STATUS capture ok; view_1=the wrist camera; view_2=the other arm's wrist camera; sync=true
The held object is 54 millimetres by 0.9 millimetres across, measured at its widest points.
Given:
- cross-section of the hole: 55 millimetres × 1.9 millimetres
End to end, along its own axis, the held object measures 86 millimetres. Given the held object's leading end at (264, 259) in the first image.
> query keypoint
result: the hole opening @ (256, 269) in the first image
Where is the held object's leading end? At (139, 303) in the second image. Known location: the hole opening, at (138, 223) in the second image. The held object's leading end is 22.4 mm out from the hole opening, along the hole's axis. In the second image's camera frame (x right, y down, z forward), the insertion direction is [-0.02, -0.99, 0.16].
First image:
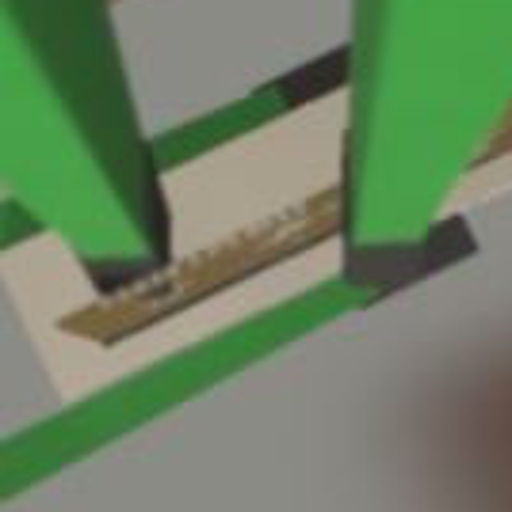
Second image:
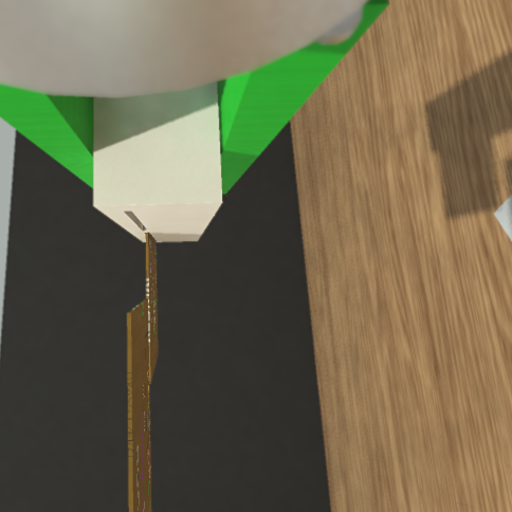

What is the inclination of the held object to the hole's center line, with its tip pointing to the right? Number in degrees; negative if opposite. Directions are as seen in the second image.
0

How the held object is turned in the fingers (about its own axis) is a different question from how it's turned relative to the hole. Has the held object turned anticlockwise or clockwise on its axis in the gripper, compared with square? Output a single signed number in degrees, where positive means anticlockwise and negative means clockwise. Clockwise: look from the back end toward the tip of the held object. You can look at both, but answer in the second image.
23
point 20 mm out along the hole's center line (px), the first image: (264, 260)
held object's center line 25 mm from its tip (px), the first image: (274, 247)
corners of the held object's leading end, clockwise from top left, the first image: (106, 333), (417, 181), (419, 186), (109, 338)
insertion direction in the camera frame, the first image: [-0.05, 0.06, 1.00]
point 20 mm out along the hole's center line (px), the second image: (139, 294)
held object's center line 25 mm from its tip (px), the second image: (141, 399)
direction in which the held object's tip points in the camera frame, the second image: [-0.02, -0.99, 0.17]
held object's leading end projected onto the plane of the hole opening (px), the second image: (138, 223)
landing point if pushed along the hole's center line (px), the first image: (256, 268)
